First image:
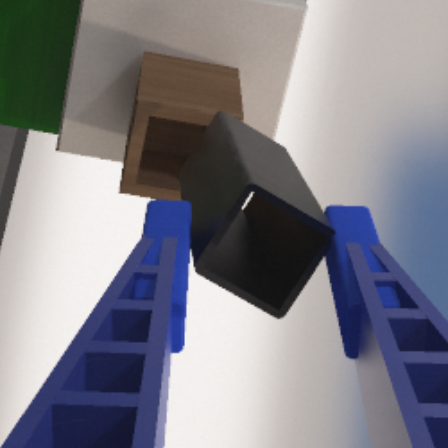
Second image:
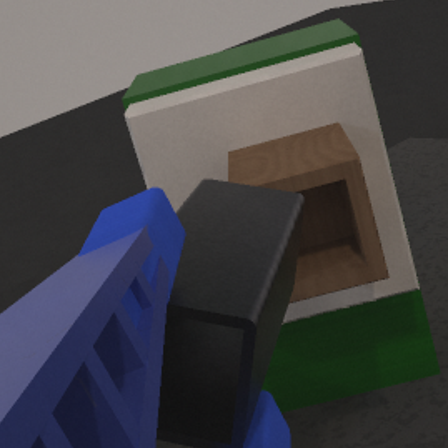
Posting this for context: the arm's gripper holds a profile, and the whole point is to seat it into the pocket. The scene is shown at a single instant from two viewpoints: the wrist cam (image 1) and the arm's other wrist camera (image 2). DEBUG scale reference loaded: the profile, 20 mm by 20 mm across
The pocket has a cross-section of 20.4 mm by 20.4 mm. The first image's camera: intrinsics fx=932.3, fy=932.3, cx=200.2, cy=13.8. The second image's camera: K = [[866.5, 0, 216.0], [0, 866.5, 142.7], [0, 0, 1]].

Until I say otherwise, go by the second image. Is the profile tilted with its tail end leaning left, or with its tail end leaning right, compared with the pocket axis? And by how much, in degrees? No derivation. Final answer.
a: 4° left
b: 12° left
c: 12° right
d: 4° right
b

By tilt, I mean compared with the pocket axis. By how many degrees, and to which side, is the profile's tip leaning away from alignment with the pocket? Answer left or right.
12 degrees, right

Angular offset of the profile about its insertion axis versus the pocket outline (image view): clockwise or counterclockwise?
clockwise

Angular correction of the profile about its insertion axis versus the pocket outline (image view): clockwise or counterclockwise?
counterclockwise

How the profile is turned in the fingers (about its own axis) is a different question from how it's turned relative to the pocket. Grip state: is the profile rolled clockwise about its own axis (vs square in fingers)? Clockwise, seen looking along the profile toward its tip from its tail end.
yes

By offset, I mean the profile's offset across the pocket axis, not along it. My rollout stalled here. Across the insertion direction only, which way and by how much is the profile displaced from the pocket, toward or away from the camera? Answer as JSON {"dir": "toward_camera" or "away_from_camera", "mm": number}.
{"dir": "toward_camera", "mm": 9.8}

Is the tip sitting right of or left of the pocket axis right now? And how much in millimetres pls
left, 12.4 mm

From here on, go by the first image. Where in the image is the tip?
[232, 163]

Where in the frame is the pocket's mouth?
[180, 156]

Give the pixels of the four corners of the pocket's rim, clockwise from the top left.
[149, 115], [226, 129], [210, 196], [135, 183]

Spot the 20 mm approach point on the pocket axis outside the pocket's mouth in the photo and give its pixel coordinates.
[178, 196]

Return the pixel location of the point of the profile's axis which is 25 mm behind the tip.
[246, 199]

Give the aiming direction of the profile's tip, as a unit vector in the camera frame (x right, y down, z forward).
[-0.08, -0.15, 0.99]

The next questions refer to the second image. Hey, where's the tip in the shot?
[246, 235]

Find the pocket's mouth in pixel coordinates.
[310, 235]

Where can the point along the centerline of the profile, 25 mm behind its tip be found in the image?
[218, 289]

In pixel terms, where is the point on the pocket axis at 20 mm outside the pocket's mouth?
[320, 271]

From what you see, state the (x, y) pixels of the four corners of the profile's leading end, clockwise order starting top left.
[200, 177], [306, 194], [293, 293], [190, 275]

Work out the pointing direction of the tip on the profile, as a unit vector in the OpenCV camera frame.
[0.21, -0.24, 0.95]

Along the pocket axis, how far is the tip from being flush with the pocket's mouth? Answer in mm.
20.7 mm

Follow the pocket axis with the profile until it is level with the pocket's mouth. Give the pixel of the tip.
[244, 202]

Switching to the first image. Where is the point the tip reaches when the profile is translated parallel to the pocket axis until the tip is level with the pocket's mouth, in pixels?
[229, 125]
